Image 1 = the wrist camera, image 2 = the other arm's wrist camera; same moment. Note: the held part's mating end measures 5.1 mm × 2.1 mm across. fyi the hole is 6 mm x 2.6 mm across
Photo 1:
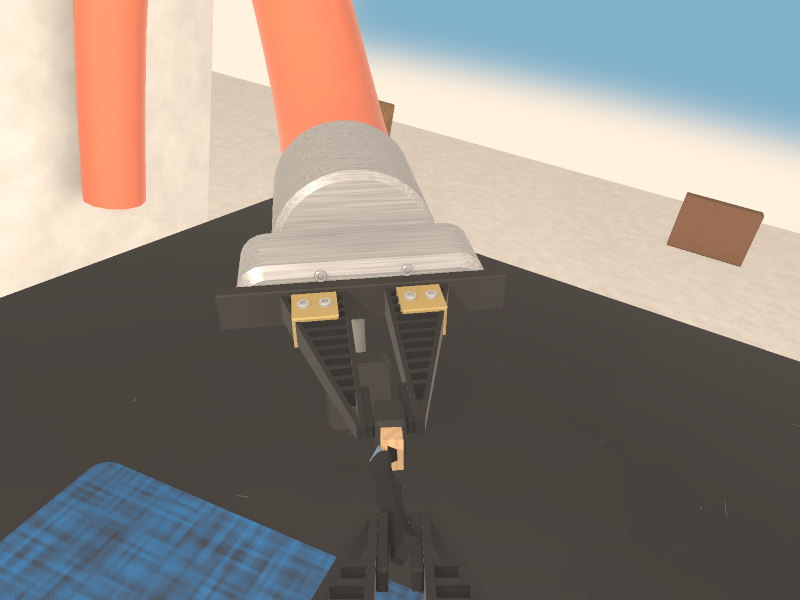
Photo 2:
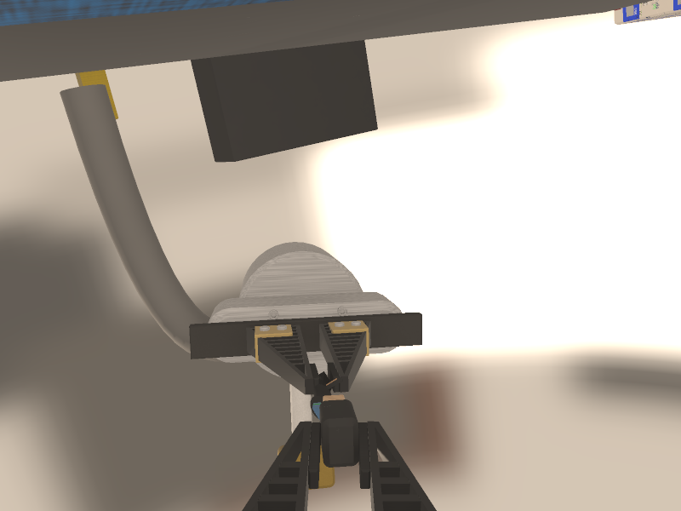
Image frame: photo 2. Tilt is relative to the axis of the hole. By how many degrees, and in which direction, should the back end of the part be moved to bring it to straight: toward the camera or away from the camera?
5°, toward the camera

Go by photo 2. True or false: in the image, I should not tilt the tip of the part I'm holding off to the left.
True

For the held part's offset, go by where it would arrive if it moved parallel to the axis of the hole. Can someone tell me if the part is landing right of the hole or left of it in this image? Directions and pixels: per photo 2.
It's landing left of it.
